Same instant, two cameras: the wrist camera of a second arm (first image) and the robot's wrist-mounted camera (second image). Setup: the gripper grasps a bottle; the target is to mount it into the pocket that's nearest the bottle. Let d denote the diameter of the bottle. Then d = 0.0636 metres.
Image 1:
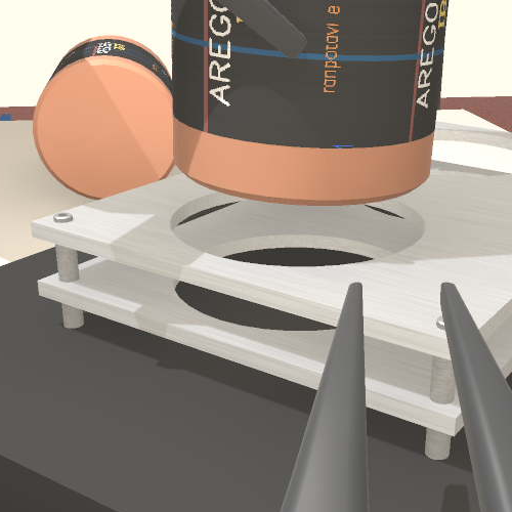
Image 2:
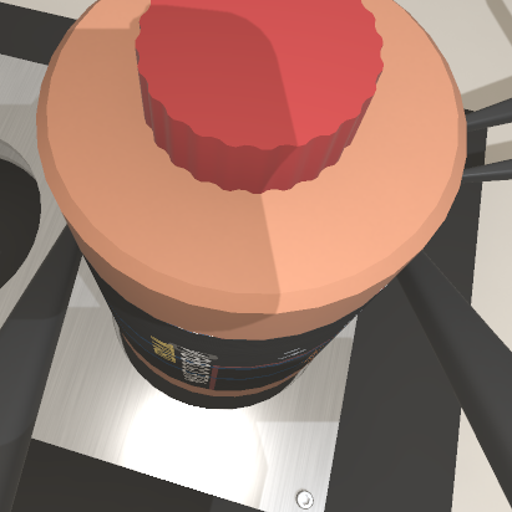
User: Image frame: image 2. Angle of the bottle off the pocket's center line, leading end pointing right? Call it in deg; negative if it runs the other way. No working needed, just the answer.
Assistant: 0.3
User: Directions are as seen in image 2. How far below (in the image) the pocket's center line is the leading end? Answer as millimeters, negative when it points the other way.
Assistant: -1.1
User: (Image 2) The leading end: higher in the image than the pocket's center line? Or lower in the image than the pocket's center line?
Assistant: Higher
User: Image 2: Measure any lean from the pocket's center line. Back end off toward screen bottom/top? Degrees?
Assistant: Toward screen top, 2.0°
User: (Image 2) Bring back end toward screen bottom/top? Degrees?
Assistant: Toward screen bottom, 2.0°
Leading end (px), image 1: (302, 168)
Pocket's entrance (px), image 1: (299, 219)
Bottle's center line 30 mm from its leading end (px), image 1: (308, 45)
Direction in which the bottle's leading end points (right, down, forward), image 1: [-0.07, 0.92, 0.39]
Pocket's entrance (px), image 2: (219, 294)
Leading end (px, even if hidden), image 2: (223, 279)
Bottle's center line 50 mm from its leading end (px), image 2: (234, 206)
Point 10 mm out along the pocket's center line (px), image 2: (220, 286)
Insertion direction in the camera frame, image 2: [0.00, 0.40, 0.91]
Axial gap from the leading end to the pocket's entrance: 13.8 mm
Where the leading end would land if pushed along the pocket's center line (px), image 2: (221, 291)
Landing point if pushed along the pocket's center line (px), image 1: (302, 220)
